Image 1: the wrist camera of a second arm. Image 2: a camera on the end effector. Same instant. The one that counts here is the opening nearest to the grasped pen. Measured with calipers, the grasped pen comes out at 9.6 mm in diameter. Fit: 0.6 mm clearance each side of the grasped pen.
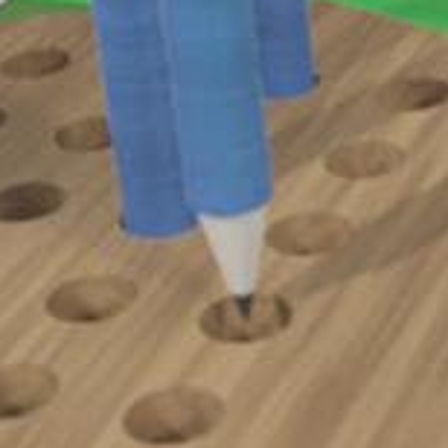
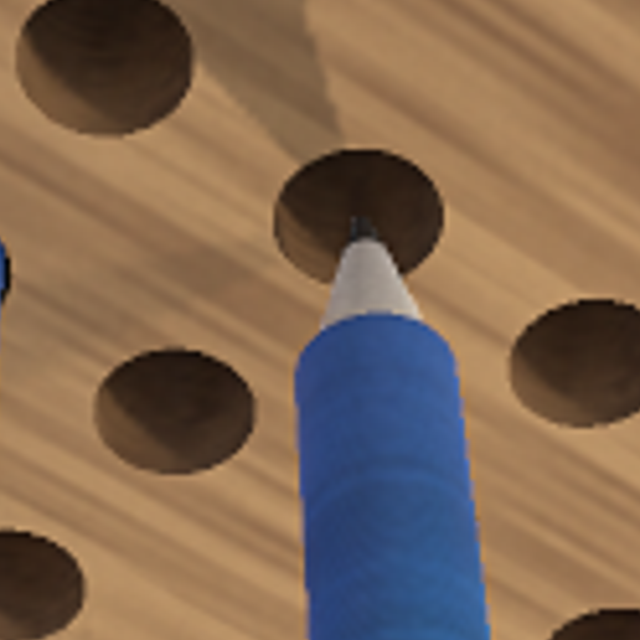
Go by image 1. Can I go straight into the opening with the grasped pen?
Yes. It's lined up and straight, so push it straight in.
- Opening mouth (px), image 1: (246, 317)
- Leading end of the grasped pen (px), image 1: (246, 317)
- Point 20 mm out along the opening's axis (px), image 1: (226, 159)
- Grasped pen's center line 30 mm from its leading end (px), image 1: (214, 76)
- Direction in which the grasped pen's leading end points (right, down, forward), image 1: [0.08, 0.89, 0.44]
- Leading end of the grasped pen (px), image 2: (361, 221)
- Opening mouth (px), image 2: (358, 219)
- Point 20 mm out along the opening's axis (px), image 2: (374, 422)
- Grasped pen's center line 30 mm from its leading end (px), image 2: (390, 542)
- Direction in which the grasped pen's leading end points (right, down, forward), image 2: [-0.04, -0.64, 0.77]
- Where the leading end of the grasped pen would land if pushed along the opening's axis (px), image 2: (361, 220)
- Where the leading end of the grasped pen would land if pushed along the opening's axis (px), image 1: (246, 318)
